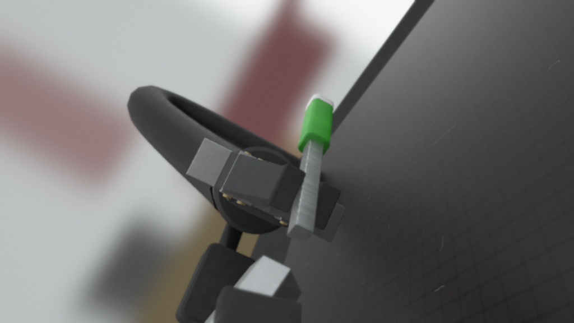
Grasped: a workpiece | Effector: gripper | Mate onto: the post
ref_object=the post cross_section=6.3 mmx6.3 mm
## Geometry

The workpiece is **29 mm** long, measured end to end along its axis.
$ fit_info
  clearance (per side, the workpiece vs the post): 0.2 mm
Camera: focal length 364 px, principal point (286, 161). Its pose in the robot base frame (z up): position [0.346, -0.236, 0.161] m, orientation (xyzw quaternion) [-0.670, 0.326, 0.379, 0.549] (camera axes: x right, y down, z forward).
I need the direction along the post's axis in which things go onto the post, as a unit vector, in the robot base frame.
[0.44, 0.89, 0.07]

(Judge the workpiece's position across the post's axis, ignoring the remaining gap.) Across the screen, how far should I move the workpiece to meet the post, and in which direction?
4.6 mm to the right

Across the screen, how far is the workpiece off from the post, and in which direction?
4.6 mm to the left

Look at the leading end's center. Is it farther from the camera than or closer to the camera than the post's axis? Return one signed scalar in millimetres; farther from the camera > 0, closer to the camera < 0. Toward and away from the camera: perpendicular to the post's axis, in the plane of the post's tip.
-0.9

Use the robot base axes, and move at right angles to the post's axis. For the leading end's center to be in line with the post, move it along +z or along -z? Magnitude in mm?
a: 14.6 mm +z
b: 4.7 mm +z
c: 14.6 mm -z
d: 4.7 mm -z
d

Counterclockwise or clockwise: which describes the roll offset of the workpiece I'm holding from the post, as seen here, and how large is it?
Counterclockwise, 23°.

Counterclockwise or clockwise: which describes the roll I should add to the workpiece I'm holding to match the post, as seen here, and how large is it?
Clockwise, 23°.

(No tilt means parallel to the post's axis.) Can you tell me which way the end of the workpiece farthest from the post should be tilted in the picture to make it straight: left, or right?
Right

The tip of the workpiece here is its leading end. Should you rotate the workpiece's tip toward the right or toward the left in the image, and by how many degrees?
Toward the left, 21°
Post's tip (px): (300, 234)
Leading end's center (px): (275, 278)
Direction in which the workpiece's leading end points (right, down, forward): [0.48, -0.47, 0.74]
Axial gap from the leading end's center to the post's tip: 18.1 mm
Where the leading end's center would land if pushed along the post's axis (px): (285, 229)
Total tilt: 21 deg
